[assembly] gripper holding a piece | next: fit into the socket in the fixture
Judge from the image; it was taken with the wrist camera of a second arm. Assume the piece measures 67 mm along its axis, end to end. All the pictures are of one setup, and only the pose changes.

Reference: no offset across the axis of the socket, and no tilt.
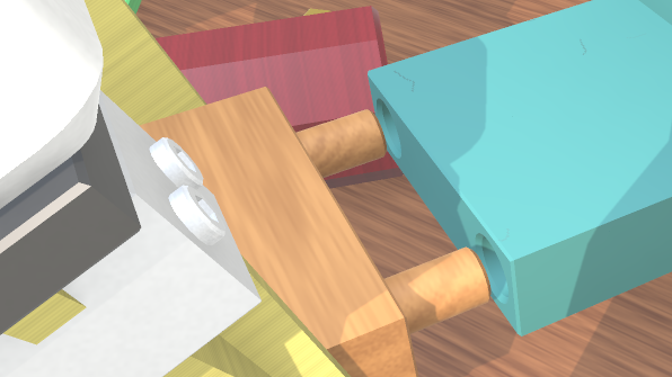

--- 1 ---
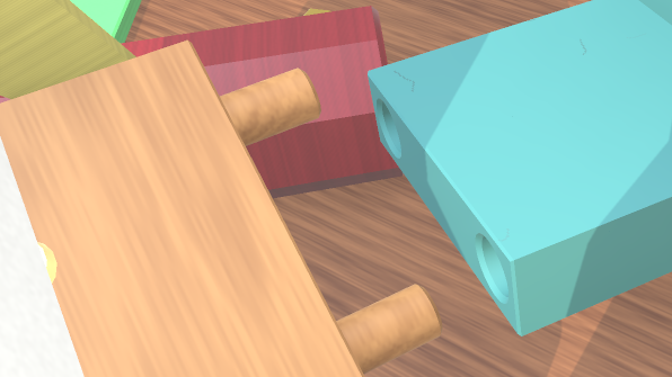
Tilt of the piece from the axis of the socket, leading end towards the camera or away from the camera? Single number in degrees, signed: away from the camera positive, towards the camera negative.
3

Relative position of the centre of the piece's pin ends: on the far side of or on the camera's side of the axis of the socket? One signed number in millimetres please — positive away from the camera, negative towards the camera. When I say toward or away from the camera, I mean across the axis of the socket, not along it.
-0.6

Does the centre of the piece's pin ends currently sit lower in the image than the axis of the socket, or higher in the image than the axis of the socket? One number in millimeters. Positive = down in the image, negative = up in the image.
-2.9
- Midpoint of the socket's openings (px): x=435, y=192
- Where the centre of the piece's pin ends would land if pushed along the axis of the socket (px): x=429, y=174
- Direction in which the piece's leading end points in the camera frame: [0.84, -0.39, 0.37]
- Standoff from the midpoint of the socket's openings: 9.9 mm

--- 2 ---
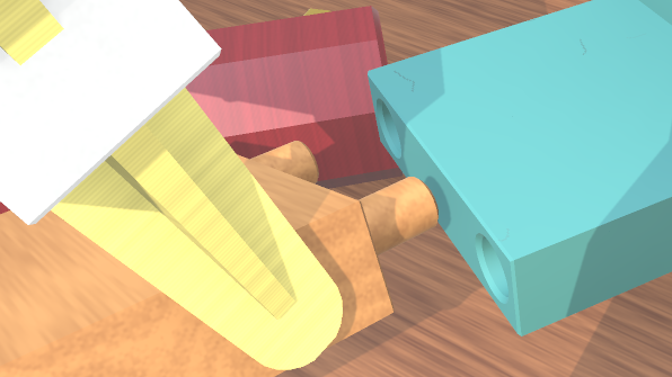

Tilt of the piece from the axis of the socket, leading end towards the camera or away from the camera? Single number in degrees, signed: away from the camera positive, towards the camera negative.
12

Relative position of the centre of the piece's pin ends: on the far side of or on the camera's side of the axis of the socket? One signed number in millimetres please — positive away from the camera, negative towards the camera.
12.5

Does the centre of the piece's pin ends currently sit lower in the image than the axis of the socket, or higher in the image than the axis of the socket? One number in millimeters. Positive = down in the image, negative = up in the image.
-5.9
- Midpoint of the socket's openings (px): x=435, y=192
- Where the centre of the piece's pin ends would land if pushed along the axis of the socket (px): x=405, y=163
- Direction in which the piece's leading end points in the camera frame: [0.76, -0.39, 0.52]
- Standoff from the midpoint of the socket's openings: 7.7 mm
